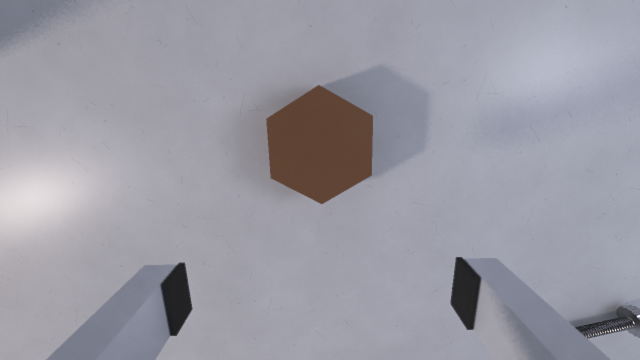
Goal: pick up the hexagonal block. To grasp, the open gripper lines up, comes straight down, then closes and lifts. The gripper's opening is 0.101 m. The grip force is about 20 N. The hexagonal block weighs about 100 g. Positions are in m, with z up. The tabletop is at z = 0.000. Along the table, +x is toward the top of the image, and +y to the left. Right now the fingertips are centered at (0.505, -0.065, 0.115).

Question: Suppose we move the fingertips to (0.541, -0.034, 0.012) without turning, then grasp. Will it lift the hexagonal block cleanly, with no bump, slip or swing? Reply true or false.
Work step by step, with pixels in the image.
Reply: Open fingertips: (202, 148) and (347, 145)
Their height above the table: 0.012 m
Way in: a finger hits the hexagonal block at (353, 165).
Answer: false
